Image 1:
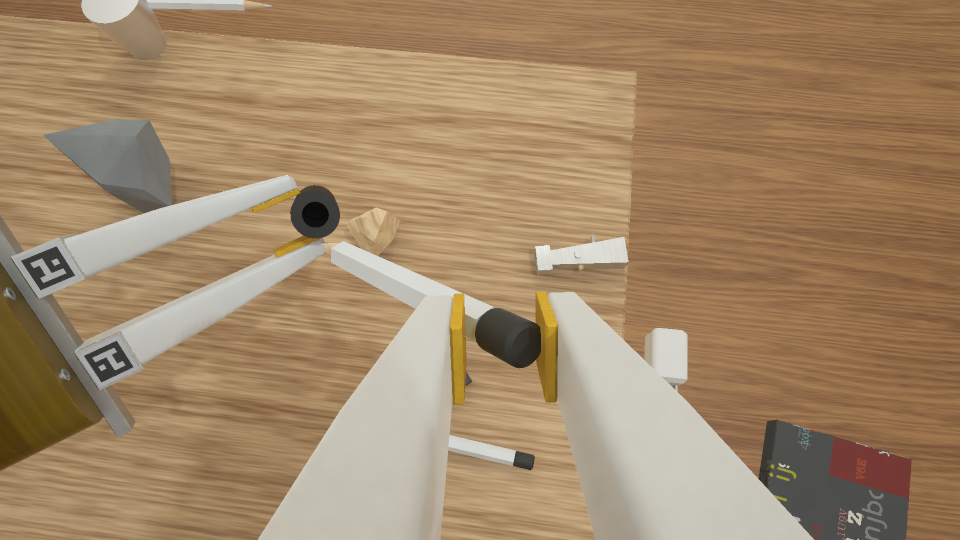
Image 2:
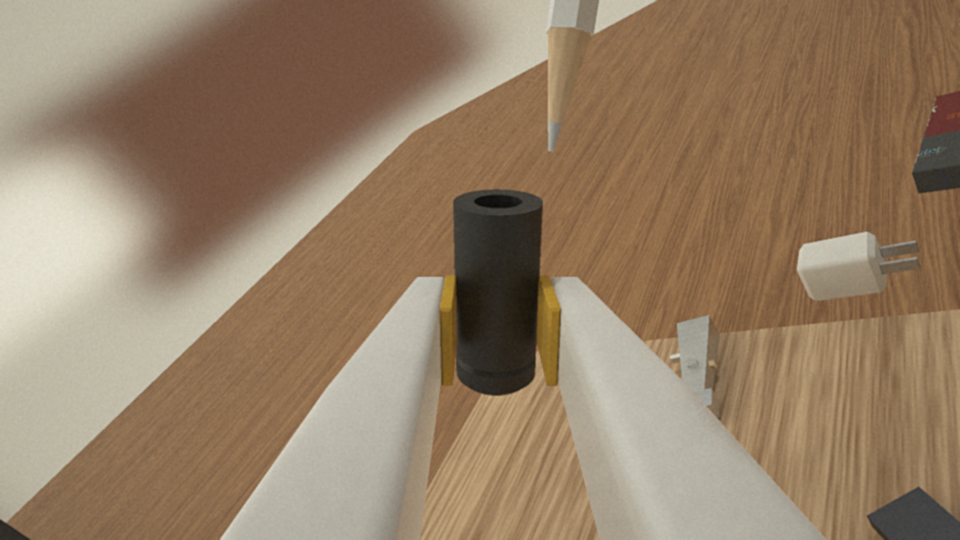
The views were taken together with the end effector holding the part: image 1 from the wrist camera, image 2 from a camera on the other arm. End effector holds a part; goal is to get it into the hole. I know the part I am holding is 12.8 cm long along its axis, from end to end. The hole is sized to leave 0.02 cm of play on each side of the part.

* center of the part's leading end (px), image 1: (322, 244)
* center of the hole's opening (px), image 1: (315, 214)
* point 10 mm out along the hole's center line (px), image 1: (315, 217)
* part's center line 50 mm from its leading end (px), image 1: (373, 270)
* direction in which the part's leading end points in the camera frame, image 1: [-0.54, -0.19, 0.82]
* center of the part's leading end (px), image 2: (550, 151)
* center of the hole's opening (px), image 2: (498, 201)
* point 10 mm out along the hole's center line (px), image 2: (498, 153)
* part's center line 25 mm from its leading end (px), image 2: (571, 20)
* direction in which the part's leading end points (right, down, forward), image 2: [-0.14, 0.98, 0.14]
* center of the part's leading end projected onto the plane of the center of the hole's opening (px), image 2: (548, 204)
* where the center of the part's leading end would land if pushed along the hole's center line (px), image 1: (322, 240)
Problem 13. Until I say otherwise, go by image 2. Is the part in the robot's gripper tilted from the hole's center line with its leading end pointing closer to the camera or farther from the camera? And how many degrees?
closer, 16°
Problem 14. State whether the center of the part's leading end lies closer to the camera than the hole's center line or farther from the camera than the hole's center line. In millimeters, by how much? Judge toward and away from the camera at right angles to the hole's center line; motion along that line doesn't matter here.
closer, 1.3 mm
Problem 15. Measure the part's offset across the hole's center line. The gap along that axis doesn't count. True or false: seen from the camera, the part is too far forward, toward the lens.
True
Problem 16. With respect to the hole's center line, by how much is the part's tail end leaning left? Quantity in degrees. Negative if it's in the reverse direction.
-7
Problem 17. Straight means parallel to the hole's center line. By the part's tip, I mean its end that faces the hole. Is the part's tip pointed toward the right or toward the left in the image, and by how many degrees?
Toward the left, 7°
